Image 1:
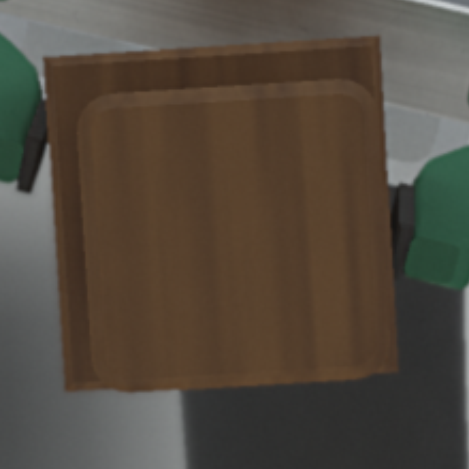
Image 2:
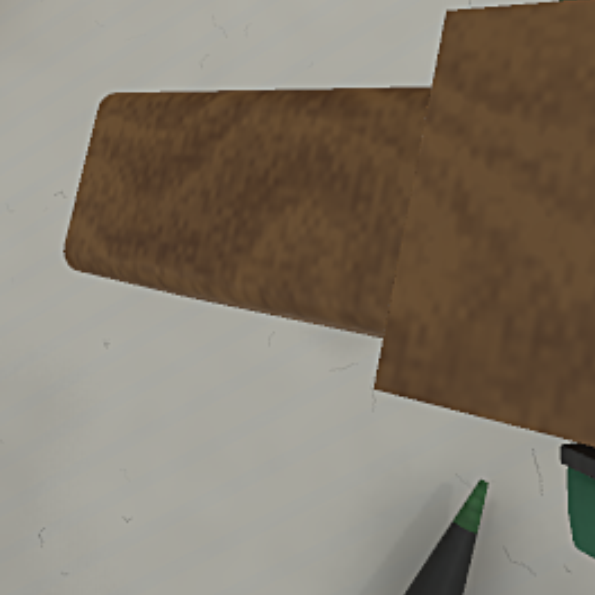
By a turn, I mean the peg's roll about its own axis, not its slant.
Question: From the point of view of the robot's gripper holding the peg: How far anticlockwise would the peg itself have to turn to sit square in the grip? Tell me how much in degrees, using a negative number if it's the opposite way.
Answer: +17
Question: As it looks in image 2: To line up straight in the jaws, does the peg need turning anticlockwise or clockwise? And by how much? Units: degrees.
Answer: Anticlockwise, 17°
